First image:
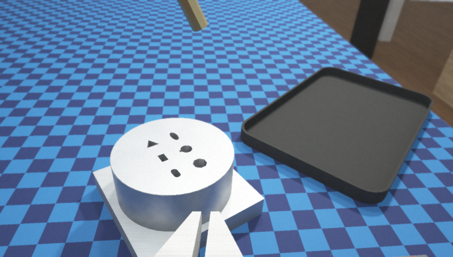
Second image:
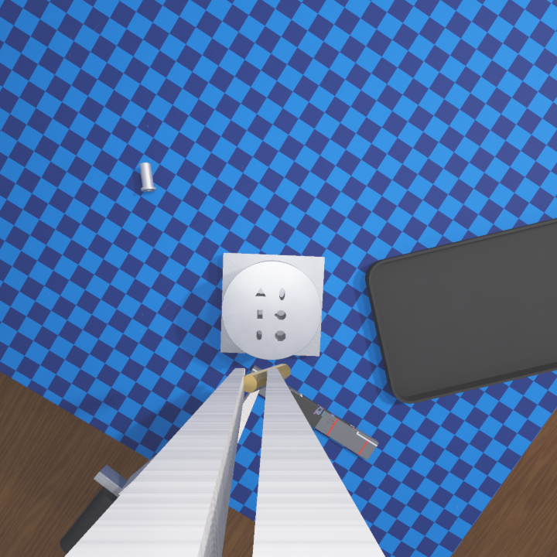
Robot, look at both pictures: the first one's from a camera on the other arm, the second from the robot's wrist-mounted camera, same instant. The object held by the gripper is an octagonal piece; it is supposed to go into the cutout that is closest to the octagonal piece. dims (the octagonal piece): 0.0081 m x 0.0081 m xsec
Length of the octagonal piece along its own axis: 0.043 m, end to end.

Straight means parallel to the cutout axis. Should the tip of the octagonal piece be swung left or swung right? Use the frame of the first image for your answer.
It should be swung left.
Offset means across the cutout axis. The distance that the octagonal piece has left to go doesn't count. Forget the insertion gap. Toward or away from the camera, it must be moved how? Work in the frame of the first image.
Toward the camera
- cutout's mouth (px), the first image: (199, 163)
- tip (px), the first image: (200, 27)
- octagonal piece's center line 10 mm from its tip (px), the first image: (191, 9)
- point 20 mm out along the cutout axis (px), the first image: (199, 138)
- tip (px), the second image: (284, 370)
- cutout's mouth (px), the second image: (280, 336)
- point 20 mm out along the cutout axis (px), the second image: (280, 342)
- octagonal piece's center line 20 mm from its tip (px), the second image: (269, 376)
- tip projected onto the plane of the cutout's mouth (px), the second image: (281, 334)
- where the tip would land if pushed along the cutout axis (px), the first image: (200, 161)
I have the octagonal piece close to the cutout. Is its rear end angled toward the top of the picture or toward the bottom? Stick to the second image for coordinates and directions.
Top
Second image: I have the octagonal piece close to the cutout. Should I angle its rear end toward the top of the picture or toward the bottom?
Bottom
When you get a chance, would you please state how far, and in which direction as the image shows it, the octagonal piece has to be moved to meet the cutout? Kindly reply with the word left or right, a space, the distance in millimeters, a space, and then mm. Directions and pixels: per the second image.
left 1.2 mm
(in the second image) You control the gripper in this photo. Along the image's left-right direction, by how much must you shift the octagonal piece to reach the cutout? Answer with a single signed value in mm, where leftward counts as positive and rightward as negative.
+1.2 mm
